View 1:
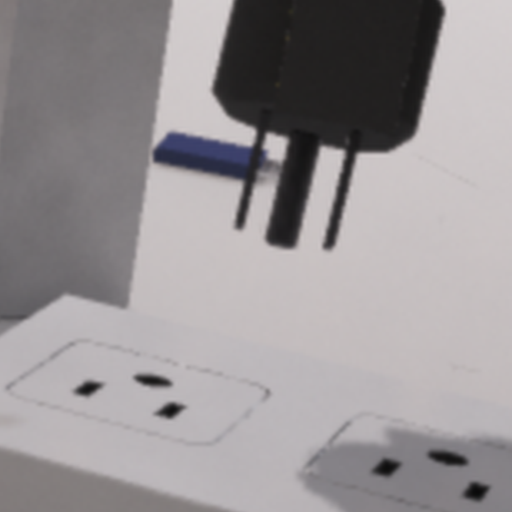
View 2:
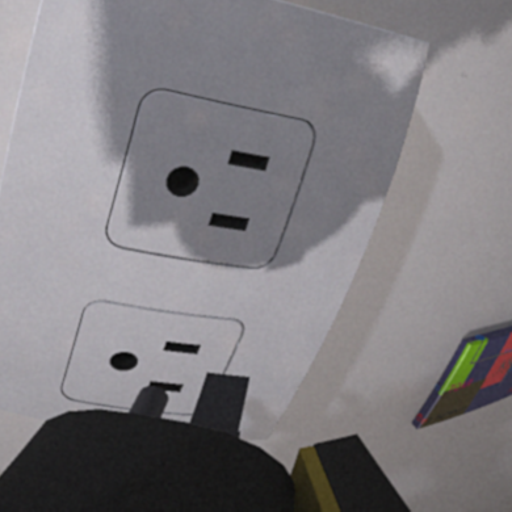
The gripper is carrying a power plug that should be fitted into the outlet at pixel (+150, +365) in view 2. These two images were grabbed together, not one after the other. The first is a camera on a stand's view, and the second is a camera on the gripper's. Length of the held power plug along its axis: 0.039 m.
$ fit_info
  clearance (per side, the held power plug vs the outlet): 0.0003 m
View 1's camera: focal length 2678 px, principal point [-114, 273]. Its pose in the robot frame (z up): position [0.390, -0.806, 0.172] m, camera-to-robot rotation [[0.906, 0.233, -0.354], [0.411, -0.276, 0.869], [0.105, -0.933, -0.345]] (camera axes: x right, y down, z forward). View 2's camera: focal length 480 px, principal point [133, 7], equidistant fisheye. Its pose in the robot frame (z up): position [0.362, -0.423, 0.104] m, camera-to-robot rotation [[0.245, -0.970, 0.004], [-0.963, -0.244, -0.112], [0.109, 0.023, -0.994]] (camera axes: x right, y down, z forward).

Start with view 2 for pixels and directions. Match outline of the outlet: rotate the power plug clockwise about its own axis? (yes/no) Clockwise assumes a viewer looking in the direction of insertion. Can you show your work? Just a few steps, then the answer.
Across its tip, its midline runs from [140, 391] to [244, 407]
Matched to the outlet, that would run from [142, 383] to [241, 415]
So it's rolled about 14° anticlockwise
Answer: Yes

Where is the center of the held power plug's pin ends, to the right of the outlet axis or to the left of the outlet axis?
Right

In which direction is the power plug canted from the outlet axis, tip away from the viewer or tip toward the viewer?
Away

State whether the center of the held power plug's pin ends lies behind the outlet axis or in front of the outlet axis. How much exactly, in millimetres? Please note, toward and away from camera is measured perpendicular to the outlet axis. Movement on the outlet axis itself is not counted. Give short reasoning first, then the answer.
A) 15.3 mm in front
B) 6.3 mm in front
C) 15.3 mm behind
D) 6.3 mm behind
View 2: tip at [191, 400], outlet at [150, 365]
View 1: tip at [281, 242], outlet at [140, 390]
Let g be the gap along the axis, d the offset away from view 2's camera, and s the offset to the right in view 2
s ≈ 6.3 mm
In view 2 it looks 6.9 mm out along the axis: 0.68 g + 0.73 d - 0.03 s = 6.9
In view 1 it looks 24.0 mm out along the axis: 0.95 g - 0.03 d - 0.31 s = 24.0
Solving: g = 26.8 mm, d = -15.3 mm
Answer: A

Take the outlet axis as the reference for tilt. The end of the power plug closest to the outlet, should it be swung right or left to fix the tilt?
It should be swung left.
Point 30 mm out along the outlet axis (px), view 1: [174, 194]
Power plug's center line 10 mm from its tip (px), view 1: [297, 174]
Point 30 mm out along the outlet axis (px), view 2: [162, 471]
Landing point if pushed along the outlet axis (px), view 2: [172, 308]
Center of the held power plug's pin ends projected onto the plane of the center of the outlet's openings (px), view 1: [248, 419]

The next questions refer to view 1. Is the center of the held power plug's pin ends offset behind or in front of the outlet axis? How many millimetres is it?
In front, 4.3 mm

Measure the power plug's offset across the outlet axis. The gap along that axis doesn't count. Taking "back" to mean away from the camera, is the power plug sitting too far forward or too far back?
too far forward
